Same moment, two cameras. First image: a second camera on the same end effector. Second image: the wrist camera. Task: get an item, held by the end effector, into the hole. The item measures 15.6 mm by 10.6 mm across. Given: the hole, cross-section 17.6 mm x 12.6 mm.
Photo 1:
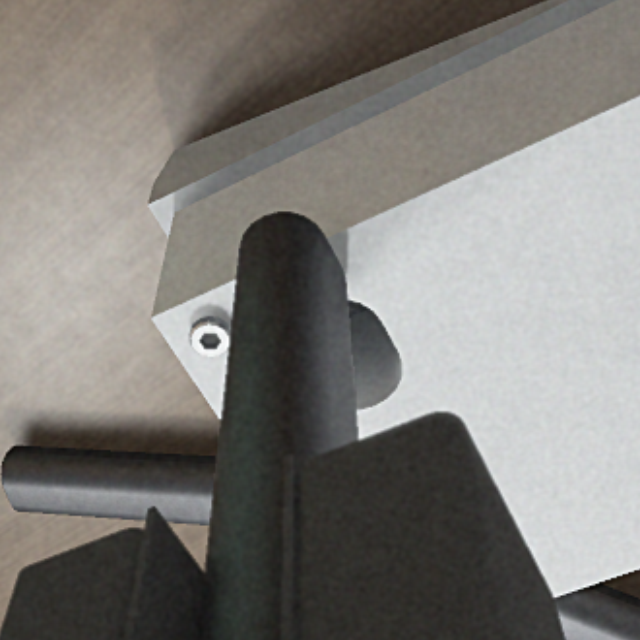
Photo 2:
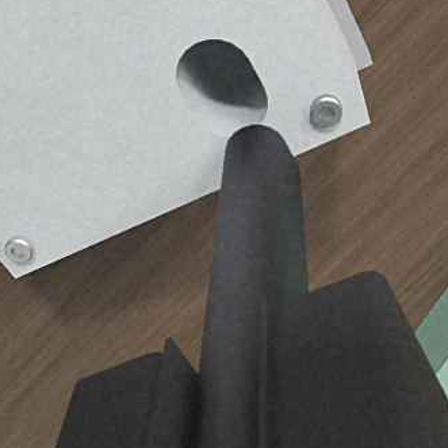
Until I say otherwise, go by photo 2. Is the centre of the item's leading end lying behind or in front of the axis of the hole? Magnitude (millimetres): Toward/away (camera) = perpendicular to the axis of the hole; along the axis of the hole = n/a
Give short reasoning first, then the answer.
Photo 2: tip at (263, 162), hole at (222, 89)
Photo 1: tip at (293, 265), hole at (345, 356)
Let g be the gap along the axis, d the offset away from photo 2's camera, and s the offset to the right in photo 2
s ≈ 8.0 mm
In photo 2 it looks 10.9 mm out along the axis: 0.39 g + 0.92 d - 0.08 s = 10.9
In photo 1 it looks -11.4 mm out along the axis: 0.55 g - 0.81 d - 0.17 s = -11.4
Solving: g = 0.1 mm, d = 12.5 mm
Answer: 12.5 mm behind
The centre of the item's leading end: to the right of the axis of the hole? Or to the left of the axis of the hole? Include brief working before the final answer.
Tip at (263, 162), hole at (222, 89)
Gap along the axis ≈ 0.2 mm
Pushed straight in, it lands at (263, 161)
Its miss has a component of 47.7 px to the right
Scale that way ≈ 5.99 px/mm
Offset = 47.7 / 5.99 = 8.0 mm
Answer: right
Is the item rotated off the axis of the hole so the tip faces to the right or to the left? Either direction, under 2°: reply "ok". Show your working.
Tip at (263, 162)
50 mm back along its center line: (258, 374)
If it were straight, that would be at (254, 376)
The difference has a component of 4.2 px to the right
At about 8.94 px/mm, that's 4.2 / 8.94 = 0.5 mm
Its rear end leans asin(0.5 / 50) = 1° that way, so its tip points to the left
Answer: ok
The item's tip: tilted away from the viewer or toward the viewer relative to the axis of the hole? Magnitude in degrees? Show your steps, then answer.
If it were straight, the item would be seen about 29° from end-on
It's seen about 28° from end-on
Its rear end leans 29 - 28 = 1° toward the viewer, so its tip points away from the viewer
Answer: 1° away
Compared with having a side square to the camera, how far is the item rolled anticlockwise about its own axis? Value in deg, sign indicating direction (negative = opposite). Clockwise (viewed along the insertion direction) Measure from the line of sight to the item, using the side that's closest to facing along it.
+28
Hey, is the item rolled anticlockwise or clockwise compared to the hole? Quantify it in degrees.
0°
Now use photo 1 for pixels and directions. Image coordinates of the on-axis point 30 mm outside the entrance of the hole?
(359, 519)
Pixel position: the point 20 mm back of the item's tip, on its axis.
(292, 358)
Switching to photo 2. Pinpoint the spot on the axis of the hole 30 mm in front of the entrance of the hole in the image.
(206, 182)
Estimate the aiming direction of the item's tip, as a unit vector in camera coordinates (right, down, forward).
[0.02, -0.52, 0.85]
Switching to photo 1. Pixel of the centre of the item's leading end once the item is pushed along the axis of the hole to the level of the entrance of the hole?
(293, 264)
